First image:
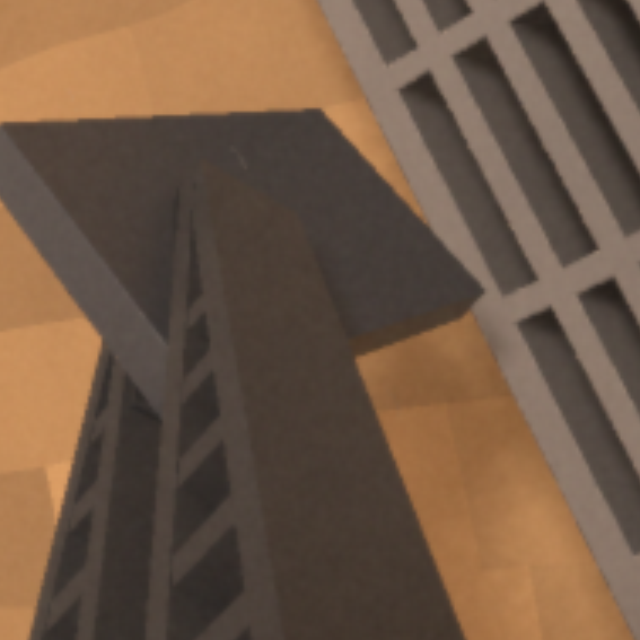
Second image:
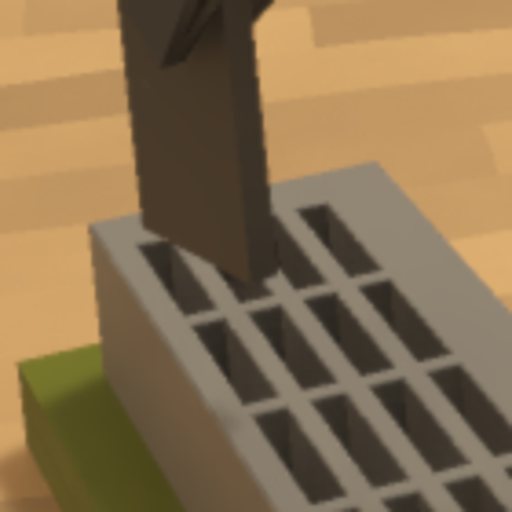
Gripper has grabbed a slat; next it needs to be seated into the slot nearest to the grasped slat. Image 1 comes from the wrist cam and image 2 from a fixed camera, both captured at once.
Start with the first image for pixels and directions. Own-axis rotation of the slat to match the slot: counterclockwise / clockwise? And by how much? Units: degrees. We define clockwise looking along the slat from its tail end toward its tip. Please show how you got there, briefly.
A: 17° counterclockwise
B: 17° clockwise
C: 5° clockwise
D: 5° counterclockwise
Across its tip, its midline runs from (309, 122) to (474, 305)
Matched to the slot, that would run from (334, 100) to (445, 326)
So it's rolled about 17° counterclockwise
Final answer: B
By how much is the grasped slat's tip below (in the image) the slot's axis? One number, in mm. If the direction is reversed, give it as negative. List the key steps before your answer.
Tip at (388, 210), slot at (464, 182)
Gap along the axis ≈ 20.5 mm
Pushed straight in, it lands at (453, 198)
Its miss has a component of 14.1 px toward the bottom of the picture
Scale that way ≈ 7.11 px/mm
Offset = 14.1 / 7.11 = 2.0 mm
Final answer: +2.0
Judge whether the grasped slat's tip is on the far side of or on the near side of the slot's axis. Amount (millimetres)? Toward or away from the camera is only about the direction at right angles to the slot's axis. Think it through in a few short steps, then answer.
The first image: tip at (388, 210), slot at (464, 182)
The second image: tip at (209, 251), slot at (234, 359)
Let g be the gap along the axis, d the offset away from the first image's camera, and s the offset downward in the first image
s ≈ 2.0 mm
In the first image it looks 10.2 mm out along the axis: 0.4 g + 0.92 d - 0.01 s = 10.2
In the second image it looks 17.7 mm out along the axis: 0.9 g + 0.03 d - 0.43 s = 17.7
Solving: g = 20.5 mm, d = 2.2 mm
Final answer: 2.2 mm to the far side
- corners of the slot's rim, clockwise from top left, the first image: (397, 90), (428, 70), (537, 280), (501, 297)
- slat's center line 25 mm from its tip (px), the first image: (287, 229)
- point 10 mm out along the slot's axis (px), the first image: (434, 186)
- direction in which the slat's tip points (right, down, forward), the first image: [0.57, 0.00, 0.82]
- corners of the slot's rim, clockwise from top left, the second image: (190, 324), (224, 317), (279, 395), (244, 404)
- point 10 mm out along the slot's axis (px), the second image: (228, 304)
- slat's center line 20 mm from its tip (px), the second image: (197, 138)
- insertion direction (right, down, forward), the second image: [0.03, 0.96, 0.26]
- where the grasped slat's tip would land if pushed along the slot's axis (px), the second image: (220, 366)
